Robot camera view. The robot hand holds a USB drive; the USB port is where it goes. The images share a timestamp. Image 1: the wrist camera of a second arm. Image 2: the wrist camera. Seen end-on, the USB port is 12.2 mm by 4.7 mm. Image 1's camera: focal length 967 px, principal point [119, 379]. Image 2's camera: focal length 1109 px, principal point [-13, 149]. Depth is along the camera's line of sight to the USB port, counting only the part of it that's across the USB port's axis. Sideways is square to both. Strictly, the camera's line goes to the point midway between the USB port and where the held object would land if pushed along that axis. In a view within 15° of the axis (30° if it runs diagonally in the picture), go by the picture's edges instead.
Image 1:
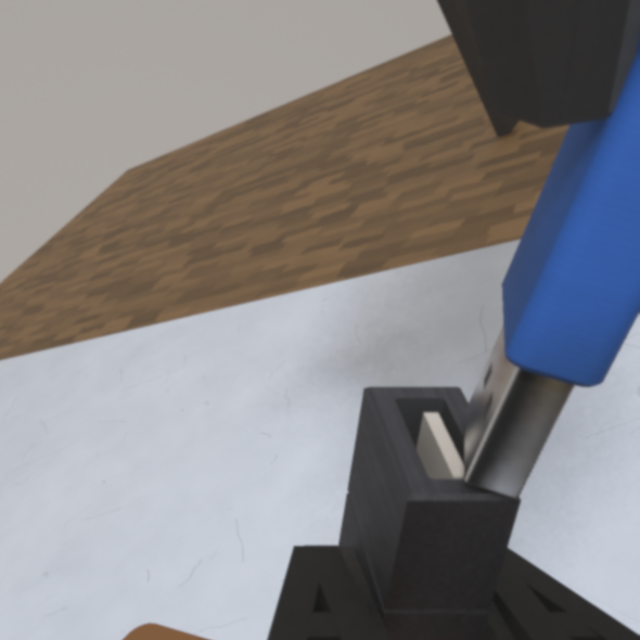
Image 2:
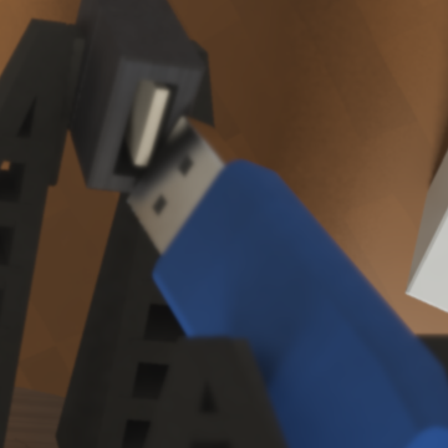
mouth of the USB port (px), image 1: [436, 436]
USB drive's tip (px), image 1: [489, 452]
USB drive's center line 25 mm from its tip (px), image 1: [617, 180]
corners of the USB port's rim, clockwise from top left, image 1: [394, 398], [443, 398], [484, 478], [429, 478]
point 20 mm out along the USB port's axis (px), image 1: [482, 229]
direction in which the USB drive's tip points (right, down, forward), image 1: [-0.17, 0.83, 0.54]
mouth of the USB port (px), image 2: [145, 130]
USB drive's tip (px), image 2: [168, 163]
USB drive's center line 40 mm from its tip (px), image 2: [352, 419]
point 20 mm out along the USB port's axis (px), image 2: [188, 233]
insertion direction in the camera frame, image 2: [-0.09, -0.50, 0.86]
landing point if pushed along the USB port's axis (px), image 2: [167, 160]
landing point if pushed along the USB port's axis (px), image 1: [488, 459]

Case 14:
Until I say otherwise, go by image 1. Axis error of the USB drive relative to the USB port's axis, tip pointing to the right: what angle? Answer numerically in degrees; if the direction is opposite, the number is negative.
-9

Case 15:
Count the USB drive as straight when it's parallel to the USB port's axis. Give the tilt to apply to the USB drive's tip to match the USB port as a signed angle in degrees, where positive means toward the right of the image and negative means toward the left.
+9°

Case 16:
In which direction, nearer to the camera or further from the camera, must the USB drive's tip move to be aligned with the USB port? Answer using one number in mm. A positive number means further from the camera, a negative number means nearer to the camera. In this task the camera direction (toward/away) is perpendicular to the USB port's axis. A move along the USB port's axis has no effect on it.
+1.7

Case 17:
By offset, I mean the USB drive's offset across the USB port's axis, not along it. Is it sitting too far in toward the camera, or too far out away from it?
Too far in toward the camera

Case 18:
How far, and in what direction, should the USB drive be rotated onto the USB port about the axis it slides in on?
18 degrees counterclockwise

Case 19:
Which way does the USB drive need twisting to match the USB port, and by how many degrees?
Counterclockwise, 18°

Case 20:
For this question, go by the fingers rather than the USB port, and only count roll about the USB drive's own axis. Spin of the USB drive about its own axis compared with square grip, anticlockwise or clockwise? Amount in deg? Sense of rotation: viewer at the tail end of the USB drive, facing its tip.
clockwise, 30°

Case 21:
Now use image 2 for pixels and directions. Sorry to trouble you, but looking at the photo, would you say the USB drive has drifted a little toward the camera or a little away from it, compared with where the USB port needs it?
away

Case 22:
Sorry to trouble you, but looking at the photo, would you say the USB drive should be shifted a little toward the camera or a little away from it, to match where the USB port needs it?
toward
